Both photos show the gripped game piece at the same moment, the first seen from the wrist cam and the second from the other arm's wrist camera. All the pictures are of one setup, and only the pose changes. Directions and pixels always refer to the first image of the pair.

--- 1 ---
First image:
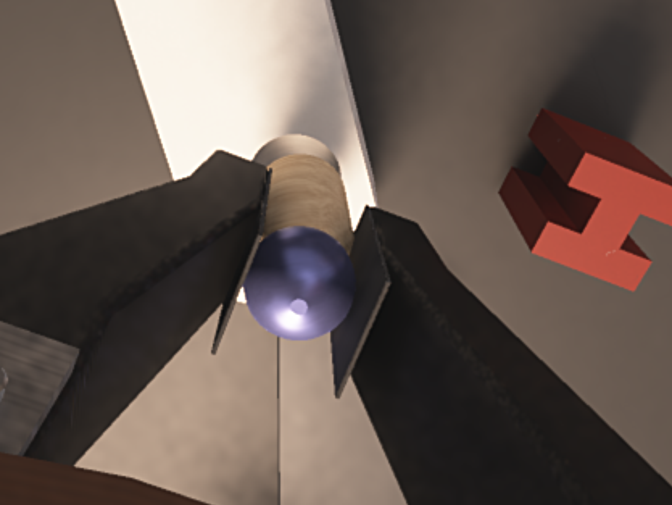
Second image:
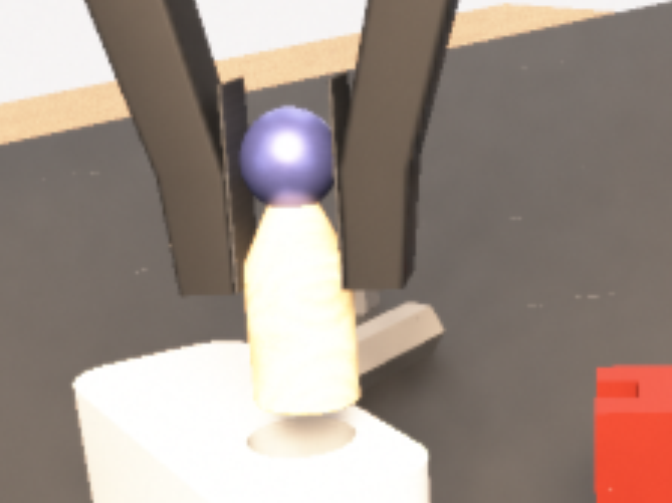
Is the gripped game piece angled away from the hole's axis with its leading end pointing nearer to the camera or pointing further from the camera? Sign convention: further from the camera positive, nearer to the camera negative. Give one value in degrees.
+5
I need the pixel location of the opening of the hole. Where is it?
(294, 179)
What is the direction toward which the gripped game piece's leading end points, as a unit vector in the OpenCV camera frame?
[0.01, -0.23, 0.97]
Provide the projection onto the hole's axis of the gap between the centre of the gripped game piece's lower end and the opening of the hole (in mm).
7.1 mm

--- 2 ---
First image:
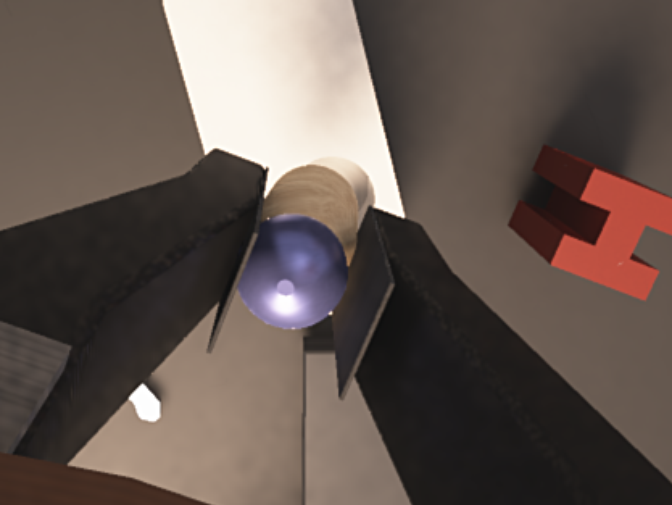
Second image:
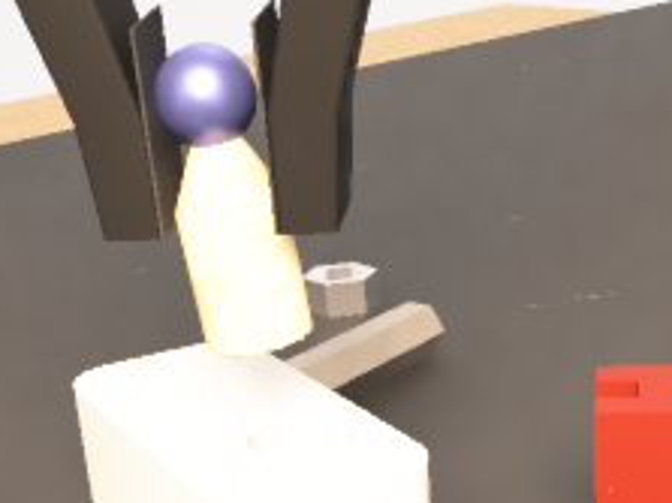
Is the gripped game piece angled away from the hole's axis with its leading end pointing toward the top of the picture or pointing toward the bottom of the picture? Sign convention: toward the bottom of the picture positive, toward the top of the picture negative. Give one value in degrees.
+2
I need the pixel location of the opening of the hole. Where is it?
(331, 199)
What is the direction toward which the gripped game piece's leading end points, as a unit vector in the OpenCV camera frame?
[0.10, -0.13, 0.99]
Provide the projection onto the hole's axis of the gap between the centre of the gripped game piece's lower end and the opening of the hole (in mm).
18.8 mm

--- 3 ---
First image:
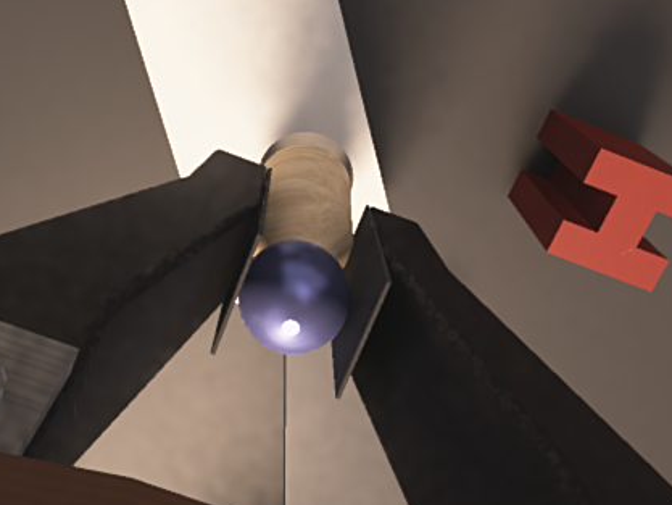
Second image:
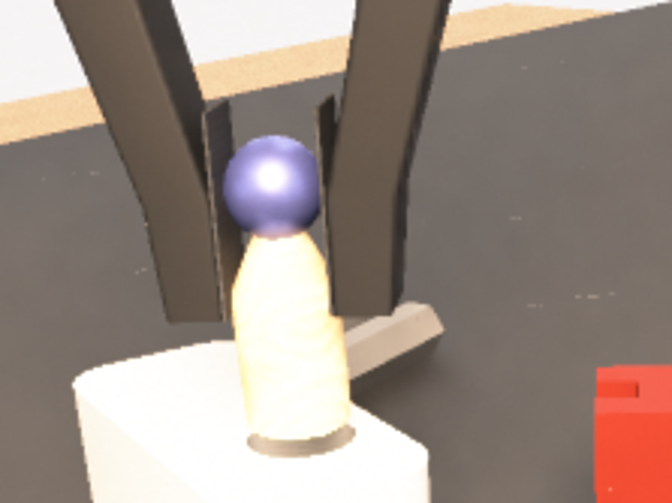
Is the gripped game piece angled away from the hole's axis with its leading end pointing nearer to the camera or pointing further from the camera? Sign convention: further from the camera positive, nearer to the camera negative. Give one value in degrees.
-4
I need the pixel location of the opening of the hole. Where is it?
(305, 178)
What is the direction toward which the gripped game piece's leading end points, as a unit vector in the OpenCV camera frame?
[0.05, -0.34, 0.94]
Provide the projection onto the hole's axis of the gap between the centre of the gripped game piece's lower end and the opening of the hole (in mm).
3.9 mm

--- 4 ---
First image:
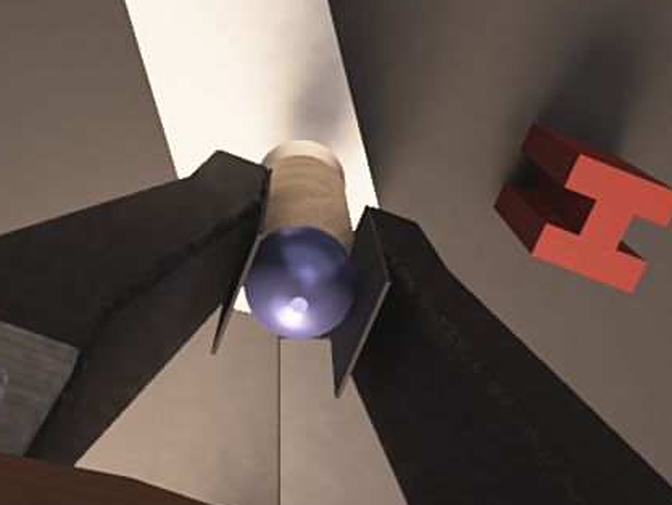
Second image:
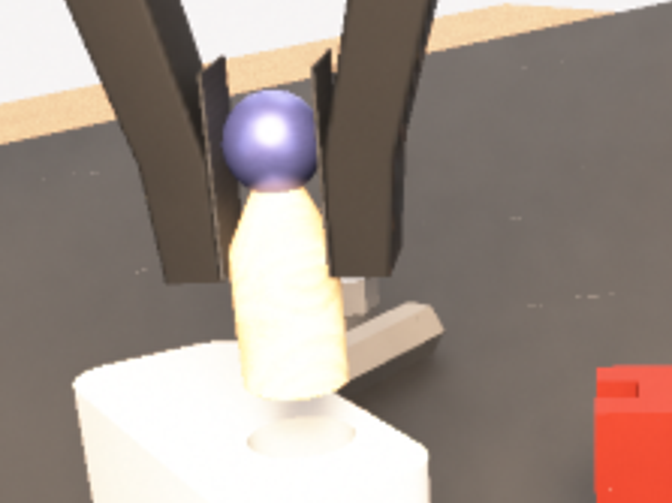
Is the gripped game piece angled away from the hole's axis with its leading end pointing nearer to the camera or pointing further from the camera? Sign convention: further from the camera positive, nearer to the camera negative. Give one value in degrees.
0
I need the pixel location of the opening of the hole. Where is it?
(300, 185)
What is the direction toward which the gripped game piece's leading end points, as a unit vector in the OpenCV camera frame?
[0.01, -0.22, 0.98]
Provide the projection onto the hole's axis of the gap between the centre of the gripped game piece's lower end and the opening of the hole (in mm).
10.4 mm
